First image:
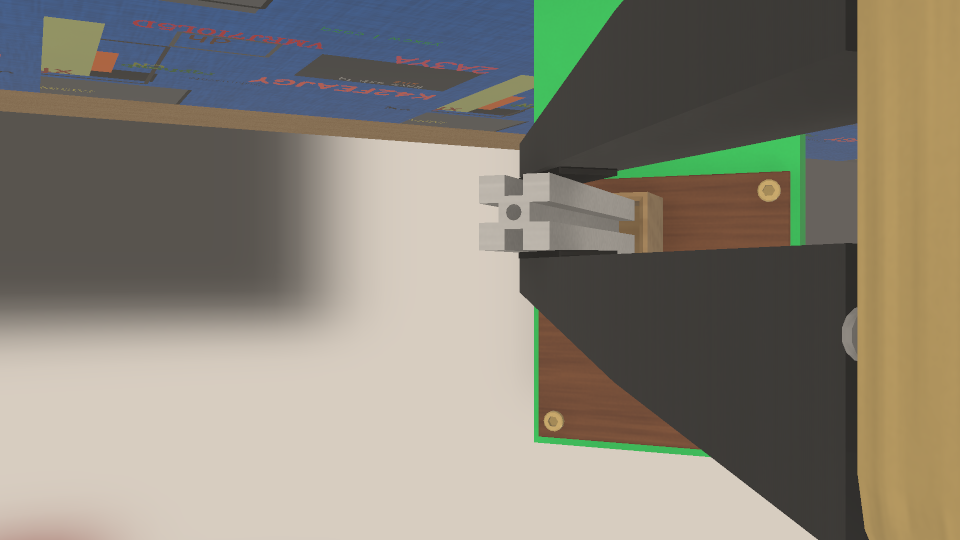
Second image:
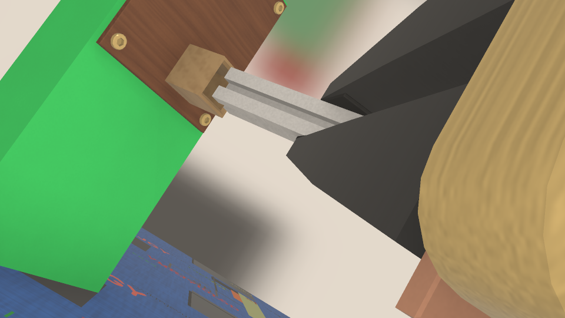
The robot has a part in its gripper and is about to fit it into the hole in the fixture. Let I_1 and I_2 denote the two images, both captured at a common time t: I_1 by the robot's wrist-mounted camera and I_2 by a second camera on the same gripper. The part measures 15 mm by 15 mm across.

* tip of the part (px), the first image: (607, 228)

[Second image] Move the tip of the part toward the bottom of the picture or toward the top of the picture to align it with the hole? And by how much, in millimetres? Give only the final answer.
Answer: 0.0 mm
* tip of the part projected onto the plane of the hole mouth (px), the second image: (223, 88)
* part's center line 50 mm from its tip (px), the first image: (549, 218)
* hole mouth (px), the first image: (611, 229)

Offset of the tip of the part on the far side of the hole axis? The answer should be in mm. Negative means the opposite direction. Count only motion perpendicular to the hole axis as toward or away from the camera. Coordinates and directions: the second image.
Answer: 0.0
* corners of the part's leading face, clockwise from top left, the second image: (231, 67), (247, 85), (229, 113), (211, 96)

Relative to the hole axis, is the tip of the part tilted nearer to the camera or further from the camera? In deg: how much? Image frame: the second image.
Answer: 0°
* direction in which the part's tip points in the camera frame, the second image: [-0.76, -0.36, 0.55]
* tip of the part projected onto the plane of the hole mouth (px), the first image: (611, 229)
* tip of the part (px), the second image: (230, 90)
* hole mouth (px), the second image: (223, 88)
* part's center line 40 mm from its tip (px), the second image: (302, 120)
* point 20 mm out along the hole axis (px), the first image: (591, 225)

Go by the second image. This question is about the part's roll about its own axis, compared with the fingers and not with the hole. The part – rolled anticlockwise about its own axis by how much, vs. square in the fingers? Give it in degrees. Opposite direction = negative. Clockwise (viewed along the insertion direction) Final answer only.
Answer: 0
